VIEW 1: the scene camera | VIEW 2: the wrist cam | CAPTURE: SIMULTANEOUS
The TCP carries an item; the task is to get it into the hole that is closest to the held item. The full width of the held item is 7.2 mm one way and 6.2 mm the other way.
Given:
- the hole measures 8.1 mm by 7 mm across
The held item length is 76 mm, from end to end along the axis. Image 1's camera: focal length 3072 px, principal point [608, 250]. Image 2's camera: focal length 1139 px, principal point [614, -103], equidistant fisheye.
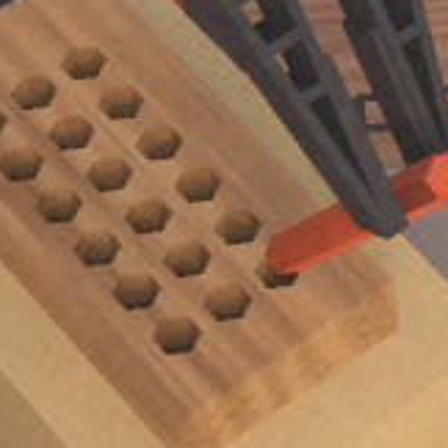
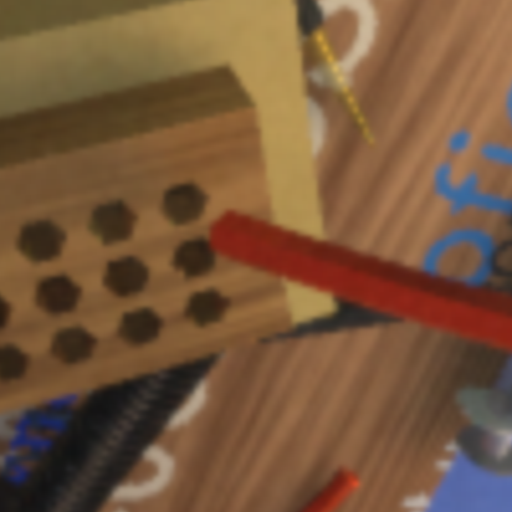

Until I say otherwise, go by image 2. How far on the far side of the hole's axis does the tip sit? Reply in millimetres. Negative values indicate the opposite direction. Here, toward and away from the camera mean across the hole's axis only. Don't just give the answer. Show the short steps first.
Image 2: tip at [222, 232], hole at [183, 204]
Image 1: tip at [284, 254], hole at [278, 269]
Let g be the gap along the axis, d the offset away from image 2's camera, and s the offset to the right in image 2
s ≈ 3.3 mm
In image 2 it looks 5.9 mm out along the axis: 0.57 g + 0.82 d - 0.01 s = 5.9
In image 1 it looks 2.3 mm out along the axis: 0.57 g - 0.56 d - 0.6 s = 2.3
Solving: g = 8.7 mm, d = 1.2 mm
So: 1.2
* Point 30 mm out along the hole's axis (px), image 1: [262, 160]
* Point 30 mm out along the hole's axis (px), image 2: [245, 324]
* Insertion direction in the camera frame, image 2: [-0.56, -0.29, 0.78]
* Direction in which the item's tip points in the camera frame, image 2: [-0.92, -0.11, 0.37]
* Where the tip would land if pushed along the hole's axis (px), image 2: [205, 201]
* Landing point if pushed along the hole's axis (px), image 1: [288, 284]
